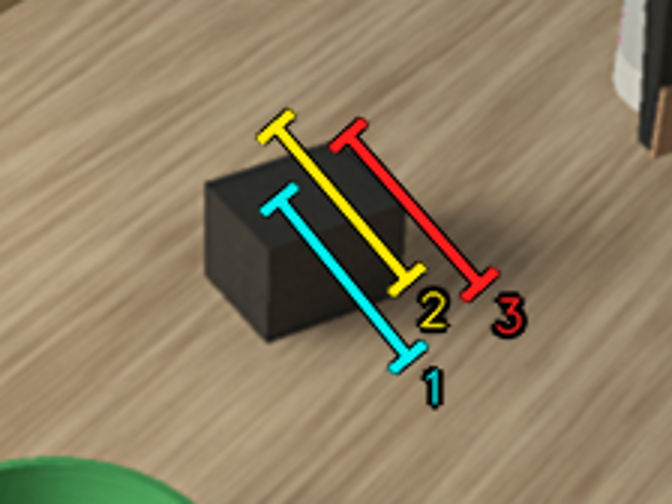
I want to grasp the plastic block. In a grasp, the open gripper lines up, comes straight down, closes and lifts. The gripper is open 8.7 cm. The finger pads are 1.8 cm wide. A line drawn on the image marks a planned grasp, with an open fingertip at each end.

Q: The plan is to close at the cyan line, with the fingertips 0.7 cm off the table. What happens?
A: It's held firmly, and lifts cleanly.
